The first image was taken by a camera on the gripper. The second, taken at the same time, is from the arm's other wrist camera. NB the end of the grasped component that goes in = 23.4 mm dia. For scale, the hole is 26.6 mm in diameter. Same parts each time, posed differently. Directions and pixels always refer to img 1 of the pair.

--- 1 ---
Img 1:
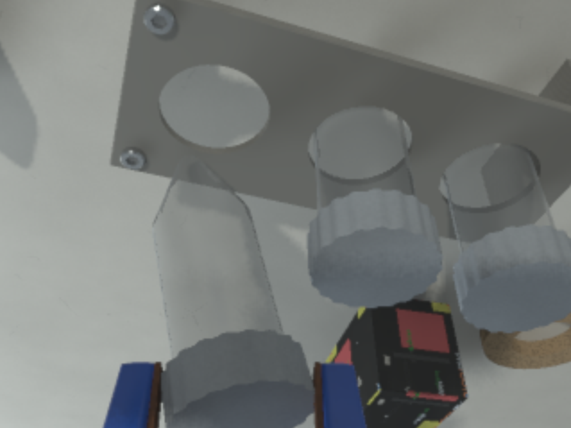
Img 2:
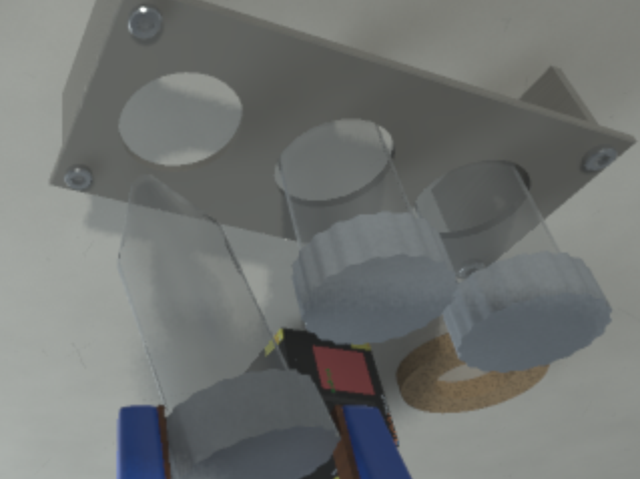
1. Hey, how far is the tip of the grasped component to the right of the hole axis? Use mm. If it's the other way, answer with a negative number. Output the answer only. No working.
-5
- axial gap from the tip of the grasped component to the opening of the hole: 3 mm

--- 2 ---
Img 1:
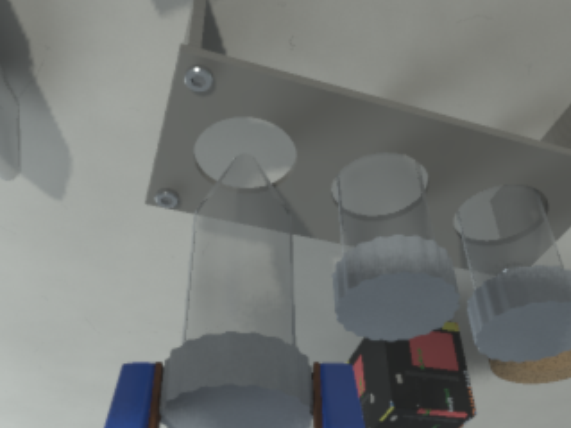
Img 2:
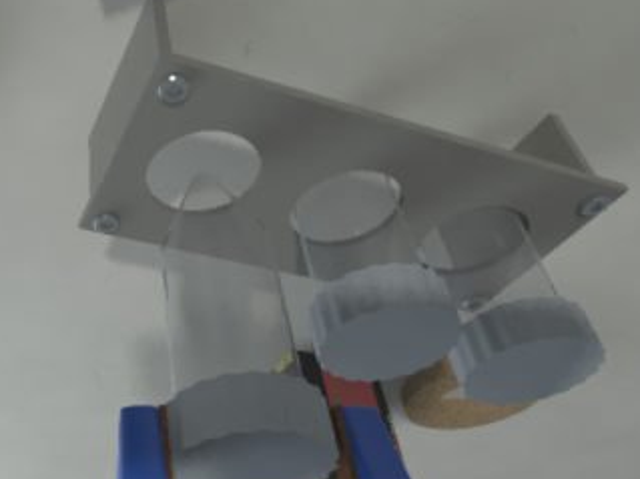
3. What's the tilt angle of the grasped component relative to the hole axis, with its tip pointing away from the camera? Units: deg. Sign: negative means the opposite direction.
0.0
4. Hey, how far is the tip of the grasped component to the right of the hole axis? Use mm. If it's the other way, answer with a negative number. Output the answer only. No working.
0
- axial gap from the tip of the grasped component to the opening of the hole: 1 mm

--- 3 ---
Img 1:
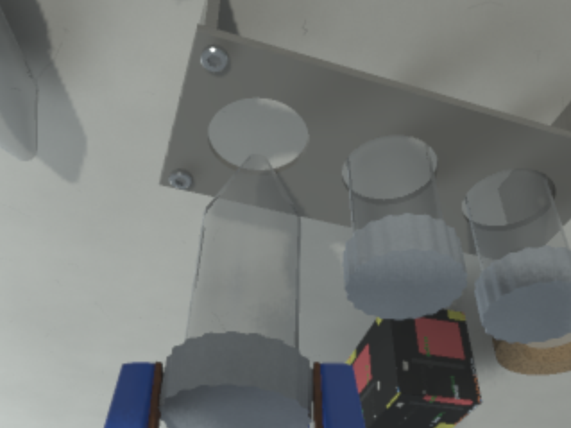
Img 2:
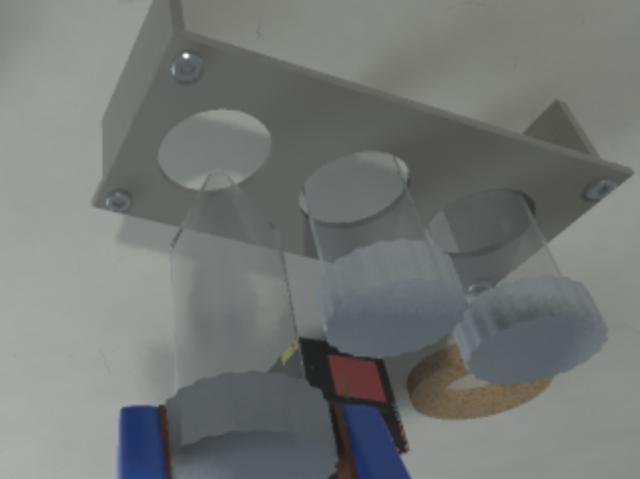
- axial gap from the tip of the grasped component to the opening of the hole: 8 mm

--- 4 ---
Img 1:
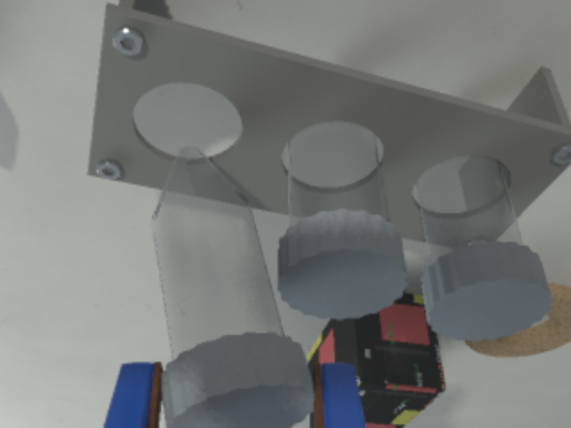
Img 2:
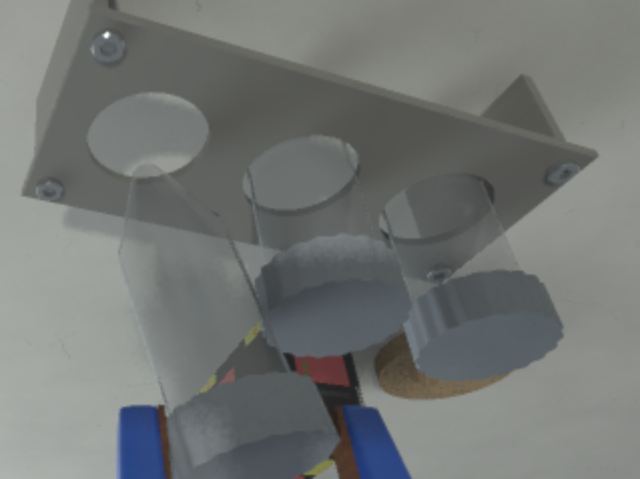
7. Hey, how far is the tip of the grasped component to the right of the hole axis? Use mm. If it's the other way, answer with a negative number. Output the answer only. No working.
+1
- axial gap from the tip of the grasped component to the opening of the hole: 3 mm

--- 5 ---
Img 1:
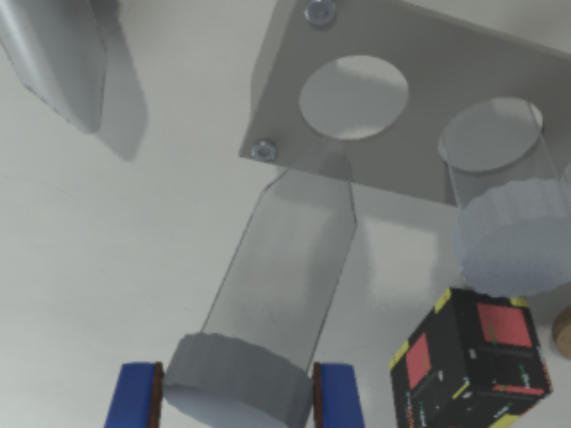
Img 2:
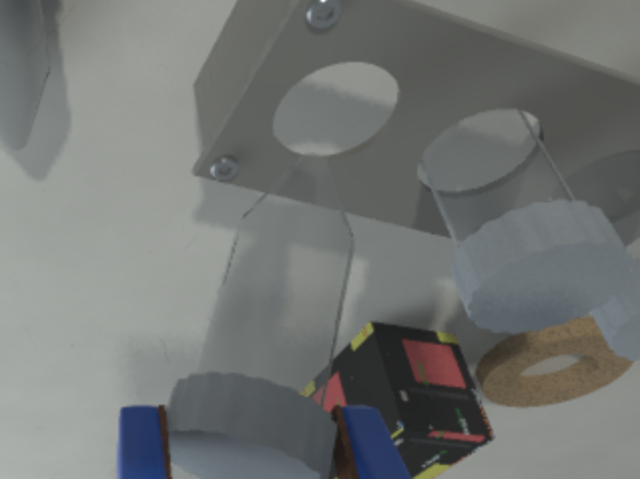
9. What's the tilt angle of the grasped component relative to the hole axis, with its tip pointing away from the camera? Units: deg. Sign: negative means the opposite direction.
-5.6
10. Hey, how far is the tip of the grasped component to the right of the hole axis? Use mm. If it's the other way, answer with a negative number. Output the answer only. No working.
-6
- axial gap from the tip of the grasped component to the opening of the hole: 8 mm
